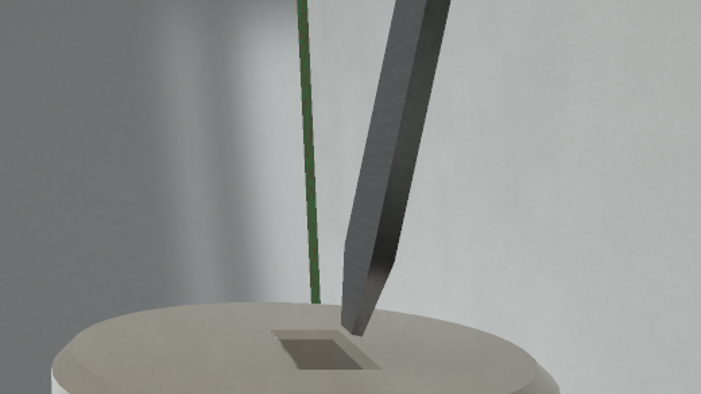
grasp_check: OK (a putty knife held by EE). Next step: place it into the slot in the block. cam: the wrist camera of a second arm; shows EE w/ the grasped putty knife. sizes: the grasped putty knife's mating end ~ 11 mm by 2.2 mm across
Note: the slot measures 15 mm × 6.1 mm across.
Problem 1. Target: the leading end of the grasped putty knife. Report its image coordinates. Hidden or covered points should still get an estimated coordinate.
[351, 330]

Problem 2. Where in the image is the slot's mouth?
[320, 347]

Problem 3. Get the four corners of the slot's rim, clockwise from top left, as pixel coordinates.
[278, 331], [332, 331], [370, 367], [305, 367]

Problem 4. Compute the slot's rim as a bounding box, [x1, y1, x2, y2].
[278, 331, 370, 367]

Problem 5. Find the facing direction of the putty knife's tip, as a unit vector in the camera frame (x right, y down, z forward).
[-0.18, 0.98, 0.08]

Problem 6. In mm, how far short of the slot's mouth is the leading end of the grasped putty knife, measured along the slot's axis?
2.0 mm

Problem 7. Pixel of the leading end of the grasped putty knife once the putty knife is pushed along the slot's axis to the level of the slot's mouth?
[350, 349]

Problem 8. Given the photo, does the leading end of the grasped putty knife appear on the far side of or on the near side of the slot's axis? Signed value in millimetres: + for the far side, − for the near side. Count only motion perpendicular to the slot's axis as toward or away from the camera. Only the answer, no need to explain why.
-0.3

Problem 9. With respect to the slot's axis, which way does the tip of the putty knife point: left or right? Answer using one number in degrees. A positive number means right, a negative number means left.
-10

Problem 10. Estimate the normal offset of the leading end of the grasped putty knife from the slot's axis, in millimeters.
3.1
